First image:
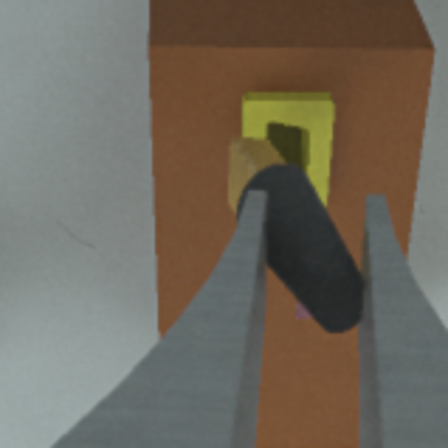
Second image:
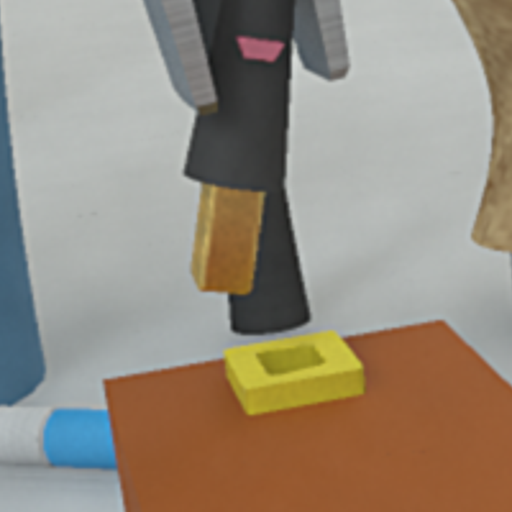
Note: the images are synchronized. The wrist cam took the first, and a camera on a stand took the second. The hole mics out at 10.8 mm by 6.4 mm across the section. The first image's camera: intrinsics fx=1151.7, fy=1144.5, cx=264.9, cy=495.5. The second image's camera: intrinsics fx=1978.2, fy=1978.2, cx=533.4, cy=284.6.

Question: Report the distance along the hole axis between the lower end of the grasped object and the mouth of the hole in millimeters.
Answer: 8.9 mm
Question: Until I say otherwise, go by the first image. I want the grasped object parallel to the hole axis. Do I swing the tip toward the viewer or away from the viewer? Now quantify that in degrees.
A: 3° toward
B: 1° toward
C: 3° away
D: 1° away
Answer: C
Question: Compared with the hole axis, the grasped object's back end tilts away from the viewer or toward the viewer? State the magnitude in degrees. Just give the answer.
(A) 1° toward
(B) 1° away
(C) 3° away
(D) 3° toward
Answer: C
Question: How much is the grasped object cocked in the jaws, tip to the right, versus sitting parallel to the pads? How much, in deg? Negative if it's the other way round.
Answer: -22
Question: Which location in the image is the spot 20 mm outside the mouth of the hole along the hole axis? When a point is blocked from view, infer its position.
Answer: (297, 226)
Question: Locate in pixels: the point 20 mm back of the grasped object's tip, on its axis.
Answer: (298, 239)
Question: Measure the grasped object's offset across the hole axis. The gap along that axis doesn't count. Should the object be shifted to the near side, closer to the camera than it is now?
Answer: No
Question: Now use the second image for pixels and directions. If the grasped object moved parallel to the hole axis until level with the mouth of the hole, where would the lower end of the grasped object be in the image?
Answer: (231, 361)
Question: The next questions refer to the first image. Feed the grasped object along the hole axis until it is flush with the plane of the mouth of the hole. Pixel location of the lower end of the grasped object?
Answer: (245, 139)
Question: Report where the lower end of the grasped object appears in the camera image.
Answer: (248, 168)
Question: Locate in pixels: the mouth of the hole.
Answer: (286, 157)
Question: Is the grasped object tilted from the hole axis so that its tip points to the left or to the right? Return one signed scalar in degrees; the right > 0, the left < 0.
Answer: -15
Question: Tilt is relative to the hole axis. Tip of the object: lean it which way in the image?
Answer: Right
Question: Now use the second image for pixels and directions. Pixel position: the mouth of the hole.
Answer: (291, 358)
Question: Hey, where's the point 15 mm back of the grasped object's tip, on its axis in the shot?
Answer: (238, 148)
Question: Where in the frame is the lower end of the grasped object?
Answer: (220, 284)
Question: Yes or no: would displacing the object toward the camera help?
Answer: Yes
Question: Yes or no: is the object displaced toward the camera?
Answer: No
